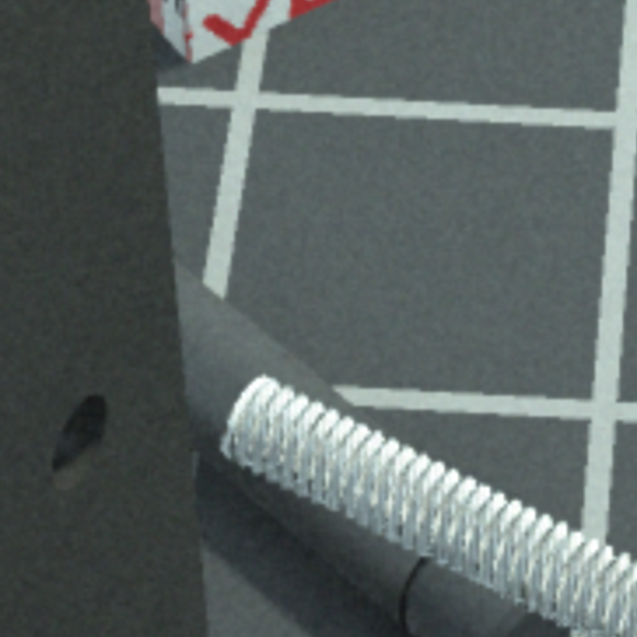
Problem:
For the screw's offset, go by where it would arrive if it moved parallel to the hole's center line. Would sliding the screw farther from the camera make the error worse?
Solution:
Yes

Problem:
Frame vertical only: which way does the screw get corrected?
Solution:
Toward the bottom

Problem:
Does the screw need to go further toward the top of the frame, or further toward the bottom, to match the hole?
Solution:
Further toward the bottom

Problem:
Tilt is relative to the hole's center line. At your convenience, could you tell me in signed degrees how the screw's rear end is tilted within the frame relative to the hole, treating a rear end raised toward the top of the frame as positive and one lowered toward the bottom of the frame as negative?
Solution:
-4°
